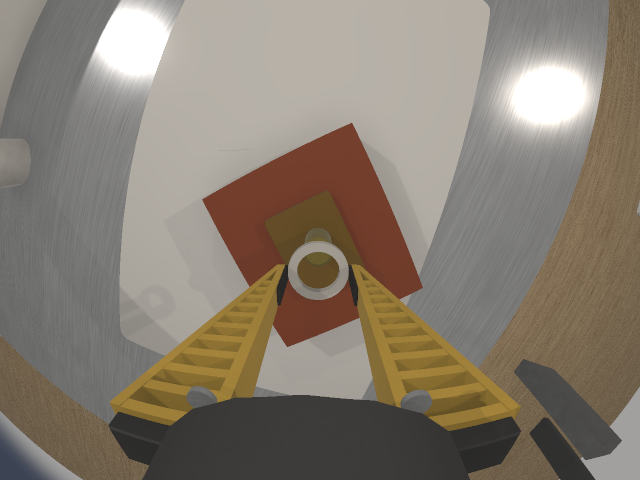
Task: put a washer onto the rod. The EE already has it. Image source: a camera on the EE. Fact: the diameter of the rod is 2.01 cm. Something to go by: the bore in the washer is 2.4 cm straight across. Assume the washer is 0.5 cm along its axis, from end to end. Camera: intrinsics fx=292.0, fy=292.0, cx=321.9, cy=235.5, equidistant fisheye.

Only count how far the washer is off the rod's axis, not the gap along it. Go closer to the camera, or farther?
Closer.
